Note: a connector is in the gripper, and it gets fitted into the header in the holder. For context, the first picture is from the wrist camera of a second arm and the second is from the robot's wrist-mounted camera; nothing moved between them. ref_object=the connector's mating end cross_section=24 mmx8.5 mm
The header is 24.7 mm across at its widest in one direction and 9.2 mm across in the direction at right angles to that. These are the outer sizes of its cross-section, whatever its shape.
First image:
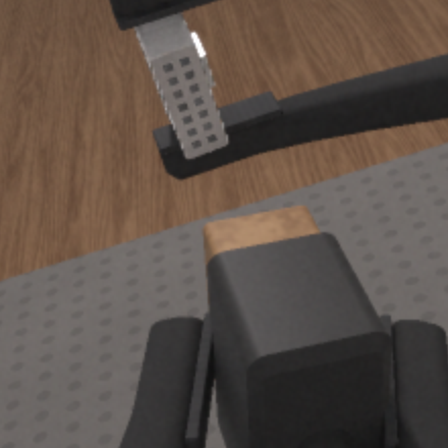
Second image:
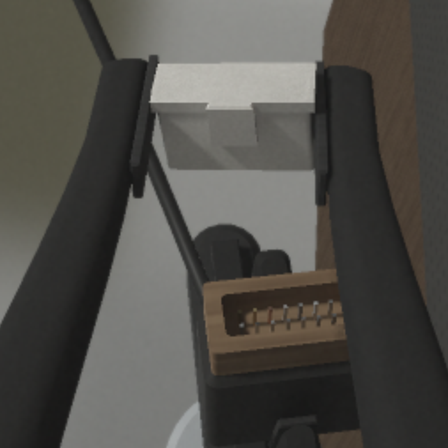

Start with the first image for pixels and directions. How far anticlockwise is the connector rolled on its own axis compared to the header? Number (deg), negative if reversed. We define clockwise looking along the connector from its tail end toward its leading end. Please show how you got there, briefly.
Across its leading end, its midline runs from [168, 112] to [213, 95]
Matched to the header, that would run from [167, 108] to [214, 100]
So it's rolled about 14° clockwise
Answer: -14
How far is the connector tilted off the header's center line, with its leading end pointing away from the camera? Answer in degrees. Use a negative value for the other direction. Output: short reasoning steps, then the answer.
Leading end at [191, 104]
10 mm back along its center line: [177, 73]
If it were straight, that would be at [179, 78]
The difference has a component of 4.9 px nearer to the camera
At about 4.77 px/mm, that's 4.9 / 4.77 = 1.0 mm
Its tail end leans asin(1.0 / 10) = 6° that way, so its leading end points further from the camera
Answer: 6
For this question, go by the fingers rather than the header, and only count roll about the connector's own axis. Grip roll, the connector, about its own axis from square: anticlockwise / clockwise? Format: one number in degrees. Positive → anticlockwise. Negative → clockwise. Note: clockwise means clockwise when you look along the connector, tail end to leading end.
-3
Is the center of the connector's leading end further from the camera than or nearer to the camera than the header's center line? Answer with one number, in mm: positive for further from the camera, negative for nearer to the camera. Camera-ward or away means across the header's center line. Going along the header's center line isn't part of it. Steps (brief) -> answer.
The first image: leading end at [191, 104], header at [259, 297]
The second image: leading end at [242, 152], header at [287, 308]
Let g be the gap along the axis, d the offset away from the first image's camera, and s the offset to the right in the first image
s ≈ 2.3 mm
In the first image it looks 35.9 mm out along the axis: 0.67 g - 0.74 d + 0.01 s = 35.9
In the second image it looks -8.7 mm across the axis (right is positive): 1.0 d - 0.05 s = -8.7
Solving: g = 44.1 mm, d = -8.6 mm
Answer: -8.6
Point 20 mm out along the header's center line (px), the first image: [227, 222]
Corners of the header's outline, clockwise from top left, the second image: [220, 294], [344, 281], [355, 322], [226, 337]
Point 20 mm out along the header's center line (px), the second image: [290, 241]
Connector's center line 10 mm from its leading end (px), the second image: [236, 108]
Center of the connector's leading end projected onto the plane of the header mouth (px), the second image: [241, 312]
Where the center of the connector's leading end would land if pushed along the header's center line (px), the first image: [255, 251]
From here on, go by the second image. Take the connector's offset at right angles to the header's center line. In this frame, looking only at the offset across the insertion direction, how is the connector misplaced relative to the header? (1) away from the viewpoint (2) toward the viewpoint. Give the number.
2
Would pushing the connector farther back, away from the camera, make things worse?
No
